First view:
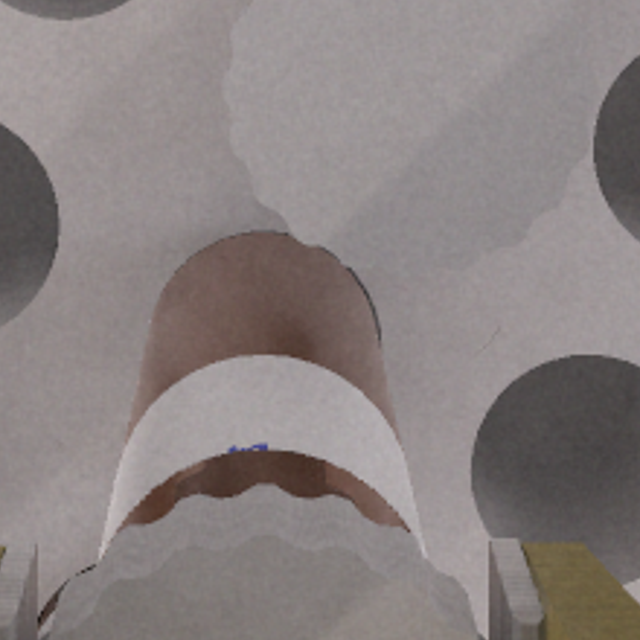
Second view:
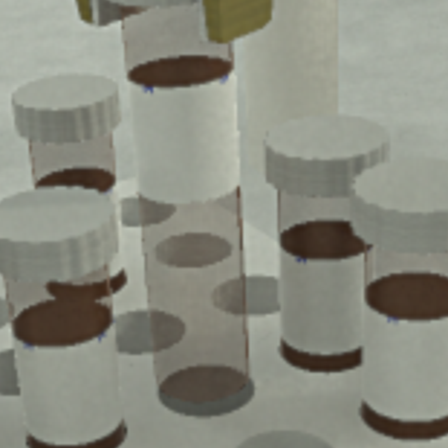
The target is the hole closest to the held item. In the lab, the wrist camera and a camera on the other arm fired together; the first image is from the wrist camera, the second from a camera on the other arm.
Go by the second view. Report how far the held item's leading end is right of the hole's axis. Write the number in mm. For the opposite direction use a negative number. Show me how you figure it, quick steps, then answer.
Tip at (202, 380), hole at (206, 390)
Gap along the axis ≈ 3.9 mm
Pushed straight in, it lands at (203, 392)
Its miss has a component of 2.6 px left
Scale that way ≈ 3.66 px/mm
Offset = 2.6 / 3.66 = 0.7 mm
So: -0.7

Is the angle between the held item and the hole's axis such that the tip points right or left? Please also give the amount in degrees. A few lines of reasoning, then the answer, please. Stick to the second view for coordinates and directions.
Tip at (202, 380)
50 mm back along its center line: (190, 207)
If it were straight, that would be at (192, 209)
The difference has a component of 2.2 px left
At about 3.99 px/mm, that's 2.2 / 3.99 = 0.6 mm
Its back end leans asin(0.6 / 50) = 1° that way, so its tip points right
So: Right, 1°

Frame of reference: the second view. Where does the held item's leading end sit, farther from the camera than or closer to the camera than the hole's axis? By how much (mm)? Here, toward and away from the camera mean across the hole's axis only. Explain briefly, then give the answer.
The second view: tip at (202, 380), hole at (206, 390)
The first view: tip at (262, 345), hole at (264, 348)
Let g be the gap along the axis, d the offset away from the second view's camera, and s the offset to the right in the second view
s ≈ -0.7 mm
In the second view it looks 2.7 mm out along the axis: 0.85 g + 0.53 d = 2.7
In the first view it looks -0.3 mm across the axis (right is positive): 0.74 d - 0.67 s = -0.3
Solving: g = 3.8 mm, d = -1.0 mm
So: Closer, 1.0 mm

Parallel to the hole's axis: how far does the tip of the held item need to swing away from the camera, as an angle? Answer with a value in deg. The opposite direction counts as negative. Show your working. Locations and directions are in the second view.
Tip at (202, 380)
50 mm back along its center line: (190, 207)
If it were straight, that would be at (192, 209)
The difference has a component of 2.1 px farther from the camera
At about 1.64 px/mm, that's 2.1 / 1.64 = 1.3 mm
Its back end leans asin(1.3 / 50) = 1° that way, so its tip points closer to the camera
So: 1
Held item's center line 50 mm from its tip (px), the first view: (262, 480)
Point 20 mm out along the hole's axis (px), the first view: (260, 392)
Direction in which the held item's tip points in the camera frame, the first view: [-0.02, -0.01, 1.00]
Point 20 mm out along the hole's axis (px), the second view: (202, 326)
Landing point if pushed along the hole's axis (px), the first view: (263, 337)

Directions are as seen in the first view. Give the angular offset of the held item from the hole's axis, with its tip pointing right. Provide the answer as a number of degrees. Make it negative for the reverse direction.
-1

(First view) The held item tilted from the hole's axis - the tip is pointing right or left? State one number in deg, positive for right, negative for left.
-1
